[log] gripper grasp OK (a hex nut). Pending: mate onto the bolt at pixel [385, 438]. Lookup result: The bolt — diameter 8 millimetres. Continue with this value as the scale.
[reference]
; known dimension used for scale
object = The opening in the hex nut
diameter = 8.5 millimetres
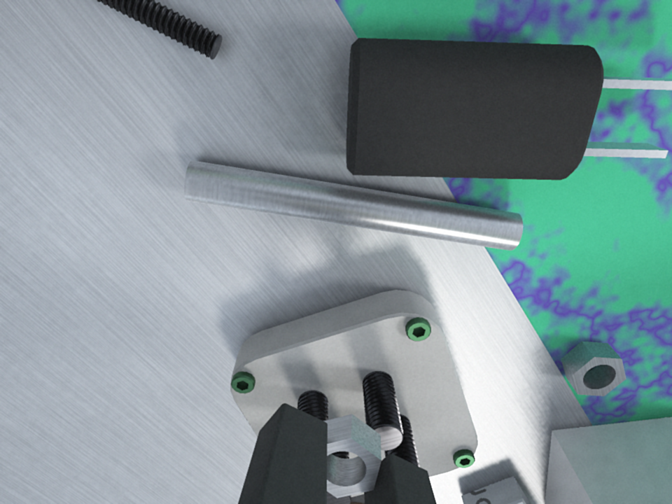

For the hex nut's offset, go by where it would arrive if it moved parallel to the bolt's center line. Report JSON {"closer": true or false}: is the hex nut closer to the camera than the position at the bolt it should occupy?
{"closer": true}
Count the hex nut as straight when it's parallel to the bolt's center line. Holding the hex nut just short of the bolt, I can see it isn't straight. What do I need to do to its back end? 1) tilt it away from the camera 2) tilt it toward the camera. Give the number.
1
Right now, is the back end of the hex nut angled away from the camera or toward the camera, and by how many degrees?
Toward the camera, 7 degrees
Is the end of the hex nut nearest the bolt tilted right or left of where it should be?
right
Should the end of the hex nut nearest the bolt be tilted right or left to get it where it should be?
left
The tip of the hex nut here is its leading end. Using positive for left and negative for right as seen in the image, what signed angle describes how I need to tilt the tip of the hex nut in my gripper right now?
4°
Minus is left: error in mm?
-8.4 mm
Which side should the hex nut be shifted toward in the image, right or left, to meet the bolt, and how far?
Right, 8.4 mm
